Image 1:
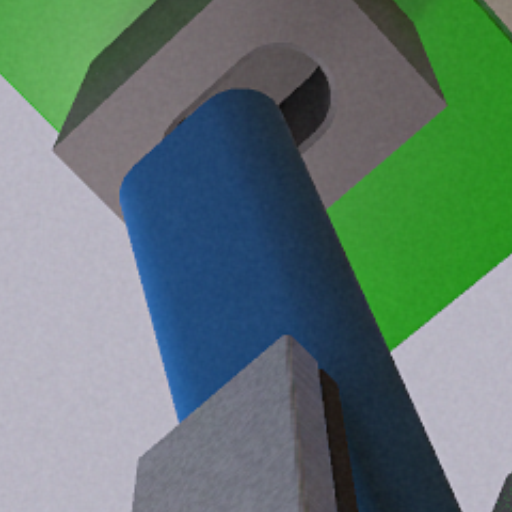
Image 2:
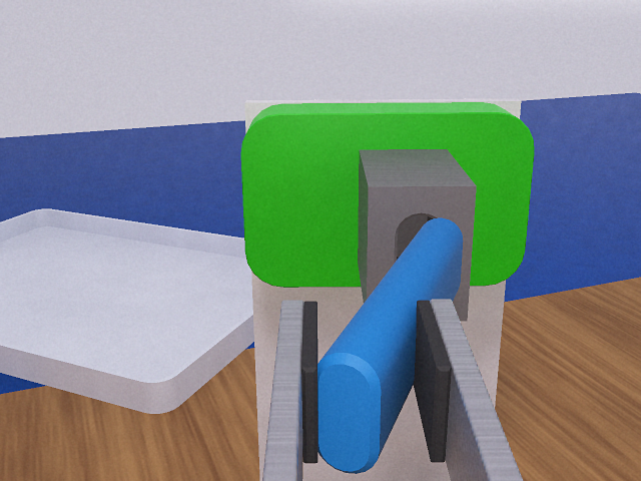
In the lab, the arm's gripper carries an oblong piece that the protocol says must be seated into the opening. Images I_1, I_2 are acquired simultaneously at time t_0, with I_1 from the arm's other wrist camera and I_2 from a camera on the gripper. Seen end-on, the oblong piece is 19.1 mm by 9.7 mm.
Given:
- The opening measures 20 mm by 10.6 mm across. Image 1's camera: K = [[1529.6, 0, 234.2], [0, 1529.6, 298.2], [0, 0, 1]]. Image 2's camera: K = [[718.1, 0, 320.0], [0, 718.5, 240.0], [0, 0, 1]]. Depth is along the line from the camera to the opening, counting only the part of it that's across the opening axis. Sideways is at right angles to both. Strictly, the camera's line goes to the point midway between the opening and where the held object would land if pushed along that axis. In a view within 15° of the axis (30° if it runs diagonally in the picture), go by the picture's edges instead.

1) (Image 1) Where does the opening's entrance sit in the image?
[248, 128]

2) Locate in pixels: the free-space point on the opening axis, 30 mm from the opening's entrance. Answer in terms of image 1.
[243, 223]

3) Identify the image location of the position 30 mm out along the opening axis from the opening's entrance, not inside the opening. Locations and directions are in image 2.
[439, 309]

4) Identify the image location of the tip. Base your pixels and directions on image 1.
[199, 156]

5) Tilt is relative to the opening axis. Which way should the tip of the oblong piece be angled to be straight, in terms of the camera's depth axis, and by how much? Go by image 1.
Away from the camera, 14°

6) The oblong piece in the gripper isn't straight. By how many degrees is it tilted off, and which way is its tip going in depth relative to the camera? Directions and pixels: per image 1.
14°, tip toward the camera

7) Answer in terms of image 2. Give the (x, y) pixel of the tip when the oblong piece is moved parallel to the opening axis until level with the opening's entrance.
[433, 242]

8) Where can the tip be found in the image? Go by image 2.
[440, 257]

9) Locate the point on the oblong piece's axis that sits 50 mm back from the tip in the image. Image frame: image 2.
[380, 357]

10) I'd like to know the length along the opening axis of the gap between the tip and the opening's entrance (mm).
10 mm

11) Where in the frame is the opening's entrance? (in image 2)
[419, 256]

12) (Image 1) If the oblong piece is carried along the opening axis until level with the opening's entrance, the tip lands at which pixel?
[203, 127]

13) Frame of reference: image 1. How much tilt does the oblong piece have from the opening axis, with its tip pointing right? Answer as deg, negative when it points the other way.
-14

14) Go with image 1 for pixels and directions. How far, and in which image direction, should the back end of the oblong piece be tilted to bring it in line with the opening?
14° to the left

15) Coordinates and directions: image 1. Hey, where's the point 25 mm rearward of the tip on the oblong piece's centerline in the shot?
[253, 307]

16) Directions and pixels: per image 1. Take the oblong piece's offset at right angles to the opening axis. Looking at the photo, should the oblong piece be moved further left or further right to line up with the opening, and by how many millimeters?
Further right, 5 mm

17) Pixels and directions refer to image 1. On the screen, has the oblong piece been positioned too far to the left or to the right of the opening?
It has been positioned too far to the left.
